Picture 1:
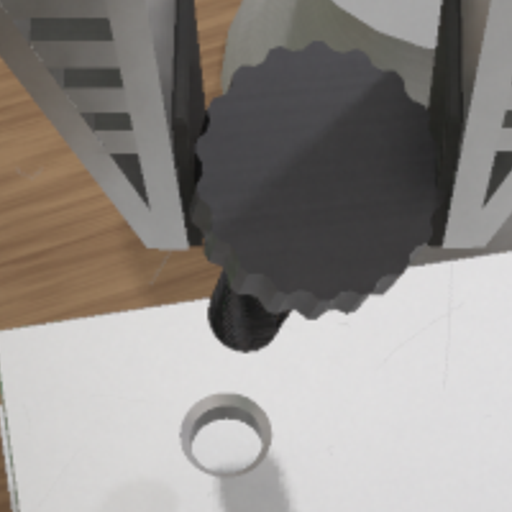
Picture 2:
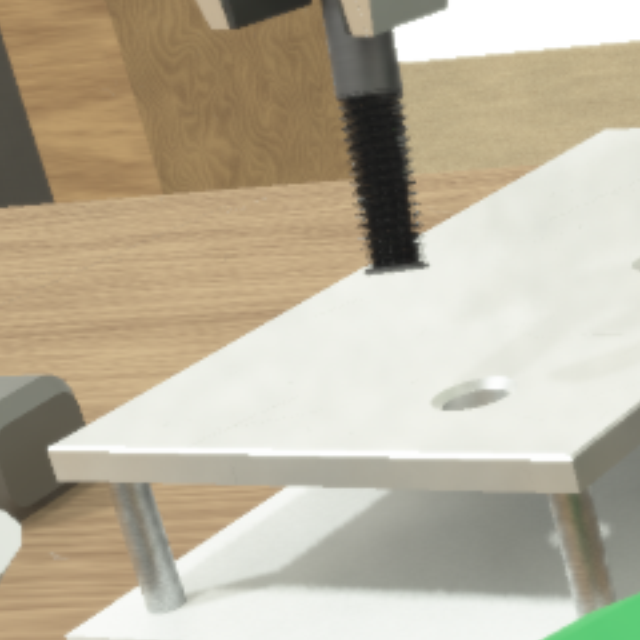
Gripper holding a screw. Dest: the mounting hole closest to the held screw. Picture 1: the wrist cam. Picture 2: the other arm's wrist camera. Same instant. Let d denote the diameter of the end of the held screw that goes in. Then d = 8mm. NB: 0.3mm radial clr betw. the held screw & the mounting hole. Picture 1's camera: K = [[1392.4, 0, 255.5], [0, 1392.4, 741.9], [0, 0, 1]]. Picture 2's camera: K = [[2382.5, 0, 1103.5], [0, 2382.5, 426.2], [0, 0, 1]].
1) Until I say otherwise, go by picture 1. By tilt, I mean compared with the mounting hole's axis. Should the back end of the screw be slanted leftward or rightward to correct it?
It should be slanted leftward.

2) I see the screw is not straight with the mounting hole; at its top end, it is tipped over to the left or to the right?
It is tipped to the right.

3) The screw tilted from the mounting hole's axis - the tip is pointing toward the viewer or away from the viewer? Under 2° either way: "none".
away

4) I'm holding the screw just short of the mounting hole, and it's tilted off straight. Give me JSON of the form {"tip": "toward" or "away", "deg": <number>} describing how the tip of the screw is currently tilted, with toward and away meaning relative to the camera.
{"tip": "away", "deg": 16}

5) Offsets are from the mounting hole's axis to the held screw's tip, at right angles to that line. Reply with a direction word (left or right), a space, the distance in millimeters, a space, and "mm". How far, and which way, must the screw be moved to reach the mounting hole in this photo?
left 2.5 mm

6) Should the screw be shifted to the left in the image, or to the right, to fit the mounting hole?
It should be shifted to the left.

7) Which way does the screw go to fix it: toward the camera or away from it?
Toward the camera, 4.8 mm.
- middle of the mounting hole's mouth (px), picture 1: [225, 434]
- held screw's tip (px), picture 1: [243, 316]
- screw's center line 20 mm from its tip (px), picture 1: [275, 257]
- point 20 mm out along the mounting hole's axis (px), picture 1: [220, 347]
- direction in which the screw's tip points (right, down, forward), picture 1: [-0.15, -0.04, 0.99]
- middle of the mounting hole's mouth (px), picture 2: [474, 393]
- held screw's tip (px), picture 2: [397, 271]
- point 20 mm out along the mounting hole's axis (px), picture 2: [435, 240]
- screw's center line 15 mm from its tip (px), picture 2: [377, 146]
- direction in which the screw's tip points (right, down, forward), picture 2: [0.13, 0.99, 0.07]
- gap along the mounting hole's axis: 17.7 mm
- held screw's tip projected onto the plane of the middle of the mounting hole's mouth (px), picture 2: [433, 407]
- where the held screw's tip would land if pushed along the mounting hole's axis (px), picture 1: [245, 396]

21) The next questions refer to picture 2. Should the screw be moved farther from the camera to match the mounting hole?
Yes

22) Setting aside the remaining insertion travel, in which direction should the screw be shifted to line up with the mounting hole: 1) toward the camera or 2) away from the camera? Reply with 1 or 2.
2
